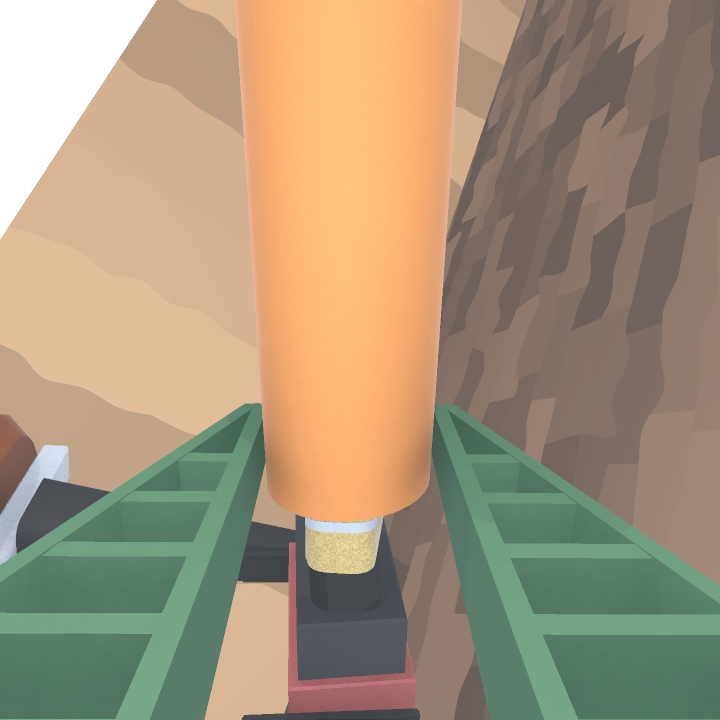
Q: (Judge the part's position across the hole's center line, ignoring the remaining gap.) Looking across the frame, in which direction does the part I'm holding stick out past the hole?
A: To the right.
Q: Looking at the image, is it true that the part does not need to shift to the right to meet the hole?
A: Yes
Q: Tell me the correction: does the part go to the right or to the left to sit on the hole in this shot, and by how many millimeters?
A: To the left, 0.9 millimeters
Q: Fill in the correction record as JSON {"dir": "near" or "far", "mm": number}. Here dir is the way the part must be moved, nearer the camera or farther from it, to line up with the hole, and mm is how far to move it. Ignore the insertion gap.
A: {"dir": "far", "mm": 6.9}
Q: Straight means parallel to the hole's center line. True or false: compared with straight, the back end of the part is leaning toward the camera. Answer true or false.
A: false
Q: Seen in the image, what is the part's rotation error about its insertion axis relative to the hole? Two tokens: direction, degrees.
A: clockwise 12
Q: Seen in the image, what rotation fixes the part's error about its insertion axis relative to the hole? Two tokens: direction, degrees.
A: anticlockwise 12
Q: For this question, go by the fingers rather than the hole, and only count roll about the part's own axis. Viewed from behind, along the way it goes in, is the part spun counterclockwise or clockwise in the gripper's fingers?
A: clockwise
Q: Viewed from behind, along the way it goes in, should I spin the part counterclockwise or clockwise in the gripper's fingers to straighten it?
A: counterclockwise
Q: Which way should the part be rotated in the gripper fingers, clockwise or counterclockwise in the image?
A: Counterclockwise
